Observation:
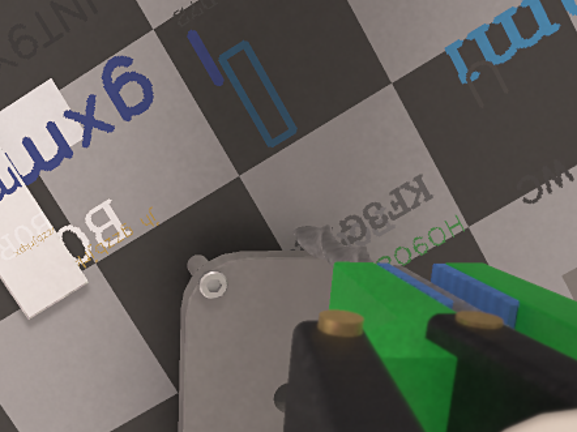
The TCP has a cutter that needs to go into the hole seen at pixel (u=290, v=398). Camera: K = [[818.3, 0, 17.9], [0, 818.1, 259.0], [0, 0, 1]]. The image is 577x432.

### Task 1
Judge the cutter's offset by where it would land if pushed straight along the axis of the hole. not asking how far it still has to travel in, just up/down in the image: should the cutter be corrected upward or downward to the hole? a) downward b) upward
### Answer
a
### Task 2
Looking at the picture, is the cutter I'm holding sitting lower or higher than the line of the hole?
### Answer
higher
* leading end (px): (309, 233)
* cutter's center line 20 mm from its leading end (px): (347, 257)
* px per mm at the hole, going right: 4.5
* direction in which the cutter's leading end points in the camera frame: [0.00, -0.25, 0.97]
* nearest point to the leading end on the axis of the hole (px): (298, 408)
